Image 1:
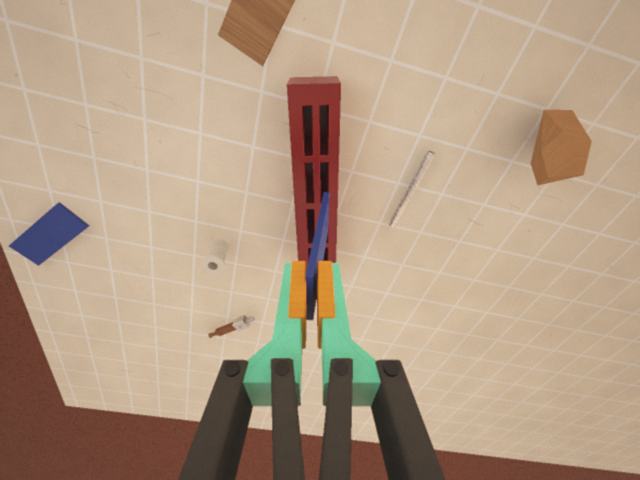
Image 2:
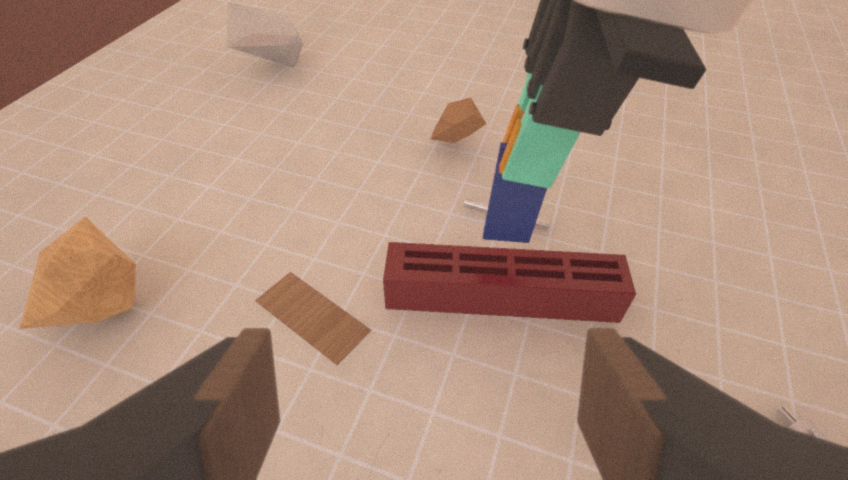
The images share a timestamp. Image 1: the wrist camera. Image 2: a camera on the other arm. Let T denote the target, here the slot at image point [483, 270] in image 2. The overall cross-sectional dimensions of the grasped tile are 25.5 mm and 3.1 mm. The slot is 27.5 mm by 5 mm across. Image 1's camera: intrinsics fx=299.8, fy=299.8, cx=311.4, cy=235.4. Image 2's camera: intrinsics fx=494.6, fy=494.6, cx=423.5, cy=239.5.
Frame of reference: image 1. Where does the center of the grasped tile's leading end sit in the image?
[326, 211]

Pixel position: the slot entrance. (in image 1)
[309, 184]

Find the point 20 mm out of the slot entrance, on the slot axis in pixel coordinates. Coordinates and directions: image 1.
[309, 199]

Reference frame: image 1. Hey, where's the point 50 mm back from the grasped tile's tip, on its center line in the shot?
[315, 266]

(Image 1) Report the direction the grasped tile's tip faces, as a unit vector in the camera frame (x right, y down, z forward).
[0.13, -0.57, 0.81]

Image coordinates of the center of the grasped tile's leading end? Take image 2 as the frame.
[505, 239]

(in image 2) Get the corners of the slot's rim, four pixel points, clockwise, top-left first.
[459, 265], [508, 268], [508, 275], [459, 272]

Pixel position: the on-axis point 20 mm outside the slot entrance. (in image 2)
[487, 246]

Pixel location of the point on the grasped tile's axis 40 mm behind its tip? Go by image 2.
[517, 192]

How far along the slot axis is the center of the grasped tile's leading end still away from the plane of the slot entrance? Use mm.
16 mm

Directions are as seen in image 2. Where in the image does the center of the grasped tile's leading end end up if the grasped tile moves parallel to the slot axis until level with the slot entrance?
[501, 258]

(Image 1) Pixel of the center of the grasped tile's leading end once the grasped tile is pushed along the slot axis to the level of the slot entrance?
[325, 199]

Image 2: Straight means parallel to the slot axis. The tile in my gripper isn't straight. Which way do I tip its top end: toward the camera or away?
Away from the camera.

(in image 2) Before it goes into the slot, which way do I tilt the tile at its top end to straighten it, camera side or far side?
Far side

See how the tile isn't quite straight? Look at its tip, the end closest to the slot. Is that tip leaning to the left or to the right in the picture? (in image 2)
Left

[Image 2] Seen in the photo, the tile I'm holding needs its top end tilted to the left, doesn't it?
Yes

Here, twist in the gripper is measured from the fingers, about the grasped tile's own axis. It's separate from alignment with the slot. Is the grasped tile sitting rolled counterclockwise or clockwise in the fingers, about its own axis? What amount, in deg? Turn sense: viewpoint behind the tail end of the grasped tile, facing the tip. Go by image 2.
0 degrees

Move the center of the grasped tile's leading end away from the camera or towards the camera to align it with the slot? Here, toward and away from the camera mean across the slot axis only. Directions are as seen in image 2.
towards

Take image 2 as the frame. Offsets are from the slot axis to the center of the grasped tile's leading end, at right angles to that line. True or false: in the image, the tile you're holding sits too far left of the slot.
False
